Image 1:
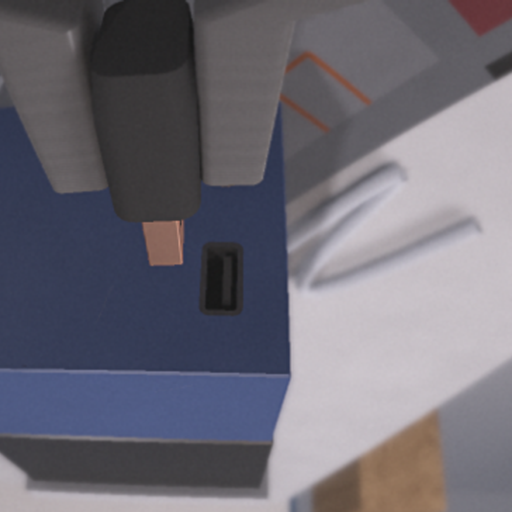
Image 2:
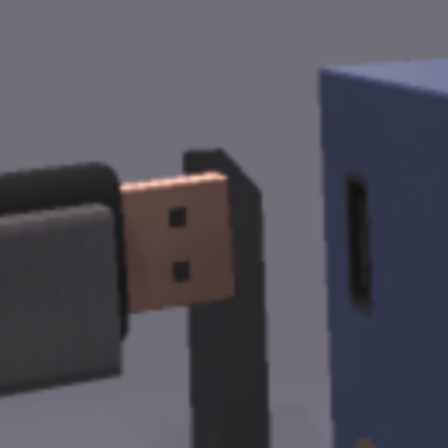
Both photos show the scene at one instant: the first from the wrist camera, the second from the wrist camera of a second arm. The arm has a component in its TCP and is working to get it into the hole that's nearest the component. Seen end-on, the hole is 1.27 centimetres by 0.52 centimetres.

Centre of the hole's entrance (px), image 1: x=221, y=277
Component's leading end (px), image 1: x=167, y=231
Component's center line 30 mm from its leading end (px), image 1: x=145, y=53
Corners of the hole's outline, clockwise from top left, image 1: x=207, y=246, x=237, y=247, x=236, y=310, x=204, y=310
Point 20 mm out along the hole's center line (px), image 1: x=223, y=201
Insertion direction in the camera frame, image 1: [-0.03, 0.34, 0.94]
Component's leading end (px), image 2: x=226, y=234
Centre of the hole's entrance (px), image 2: x=358, y=242
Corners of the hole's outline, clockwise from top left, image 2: x=347, y=179, x=364, y=184, x=369, y=307, x=352, y=299
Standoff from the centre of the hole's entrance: 17 mm
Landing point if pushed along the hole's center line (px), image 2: x=383, y=219
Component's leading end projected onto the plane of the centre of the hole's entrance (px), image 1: x=174, y=294
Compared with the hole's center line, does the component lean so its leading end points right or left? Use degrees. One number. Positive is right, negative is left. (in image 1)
1
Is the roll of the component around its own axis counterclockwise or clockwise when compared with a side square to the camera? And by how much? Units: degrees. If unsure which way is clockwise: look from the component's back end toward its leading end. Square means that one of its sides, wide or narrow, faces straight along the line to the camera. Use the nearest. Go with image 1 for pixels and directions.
Clockwise, 8°
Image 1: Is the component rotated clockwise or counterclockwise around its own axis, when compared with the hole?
Counterclockwise
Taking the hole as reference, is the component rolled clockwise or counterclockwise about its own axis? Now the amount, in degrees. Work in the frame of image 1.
Counterclockwise, 2°
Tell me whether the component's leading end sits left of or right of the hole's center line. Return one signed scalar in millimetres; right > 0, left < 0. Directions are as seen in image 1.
-8
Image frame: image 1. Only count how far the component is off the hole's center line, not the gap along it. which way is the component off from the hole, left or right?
left
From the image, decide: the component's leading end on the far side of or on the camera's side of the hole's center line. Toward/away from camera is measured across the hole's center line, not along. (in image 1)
Camera's side
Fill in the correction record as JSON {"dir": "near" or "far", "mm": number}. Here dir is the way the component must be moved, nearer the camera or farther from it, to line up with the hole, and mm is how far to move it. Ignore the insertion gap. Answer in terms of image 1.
{"dir": "far", "mm": 3}
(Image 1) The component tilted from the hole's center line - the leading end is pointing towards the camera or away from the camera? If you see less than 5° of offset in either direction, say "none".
none
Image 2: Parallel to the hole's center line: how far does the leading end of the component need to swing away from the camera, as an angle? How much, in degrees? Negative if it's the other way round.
-1
